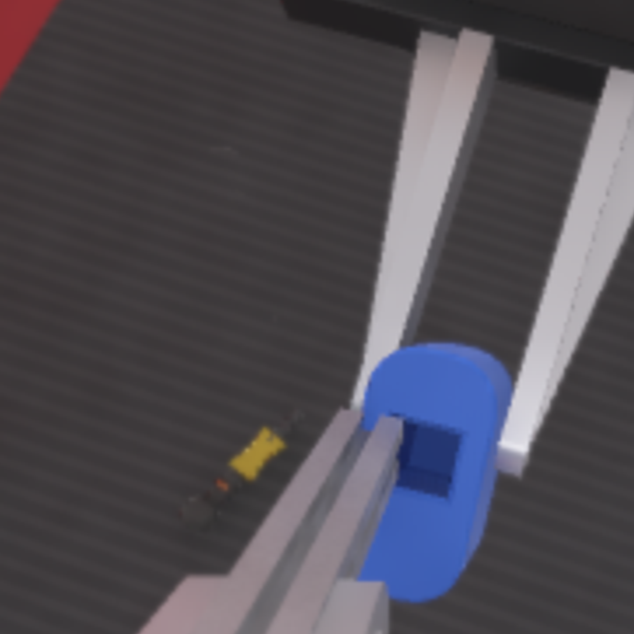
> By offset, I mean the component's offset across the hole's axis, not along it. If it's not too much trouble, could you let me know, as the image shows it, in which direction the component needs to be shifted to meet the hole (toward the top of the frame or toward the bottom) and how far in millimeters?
Toward the bottom of the frame, 2.7 mm
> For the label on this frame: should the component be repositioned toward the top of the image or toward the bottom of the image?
Bottom
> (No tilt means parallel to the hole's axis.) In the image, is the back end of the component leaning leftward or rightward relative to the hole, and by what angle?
Rightward, 4°
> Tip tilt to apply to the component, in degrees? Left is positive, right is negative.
-4°
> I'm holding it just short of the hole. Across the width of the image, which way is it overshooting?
To the left.
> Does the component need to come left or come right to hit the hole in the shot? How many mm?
Right, 7.9 mm
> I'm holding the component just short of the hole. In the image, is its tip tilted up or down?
Up
